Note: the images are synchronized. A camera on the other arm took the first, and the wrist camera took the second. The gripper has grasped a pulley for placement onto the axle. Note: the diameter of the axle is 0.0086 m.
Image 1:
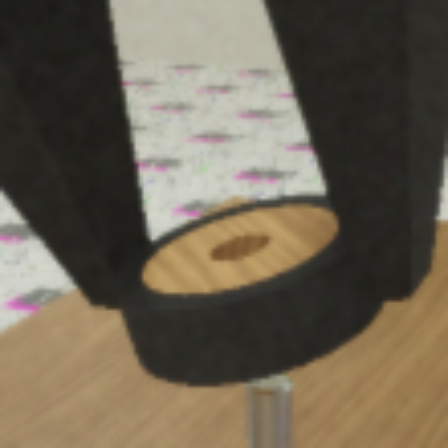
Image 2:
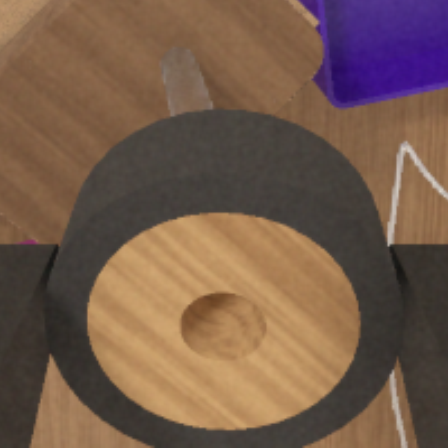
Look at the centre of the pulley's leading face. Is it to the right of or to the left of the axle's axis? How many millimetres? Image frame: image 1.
left, 1 mm

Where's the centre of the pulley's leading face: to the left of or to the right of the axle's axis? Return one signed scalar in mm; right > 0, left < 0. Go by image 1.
-1

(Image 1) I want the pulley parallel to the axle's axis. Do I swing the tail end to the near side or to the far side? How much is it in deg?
far side, 2°

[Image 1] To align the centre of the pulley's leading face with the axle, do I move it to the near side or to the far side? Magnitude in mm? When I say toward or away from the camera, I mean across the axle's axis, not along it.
far side, 1 mm

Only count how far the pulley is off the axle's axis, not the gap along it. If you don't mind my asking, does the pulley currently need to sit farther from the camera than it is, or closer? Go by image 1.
farther

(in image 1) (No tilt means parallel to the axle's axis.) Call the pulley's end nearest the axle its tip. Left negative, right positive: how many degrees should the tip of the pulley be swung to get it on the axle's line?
-13°

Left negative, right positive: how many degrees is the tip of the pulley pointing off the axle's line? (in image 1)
13°
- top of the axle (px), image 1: [269, 380]
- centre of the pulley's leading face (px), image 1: [261, 322]
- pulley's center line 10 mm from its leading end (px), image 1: [246, 269]
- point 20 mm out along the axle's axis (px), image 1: [265, 274]
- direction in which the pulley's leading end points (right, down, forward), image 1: [0.25, 0.83, 0.50]
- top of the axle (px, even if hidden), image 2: [214, 187]
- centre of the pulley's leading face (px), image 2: [225, 242]
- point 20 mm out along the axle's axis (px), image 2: [239, 270]
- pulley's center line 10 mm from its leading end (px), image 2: [223, 300]
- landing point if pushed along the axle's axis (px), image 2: [212, 196]
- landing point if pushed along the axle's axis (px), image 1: [263, 383]
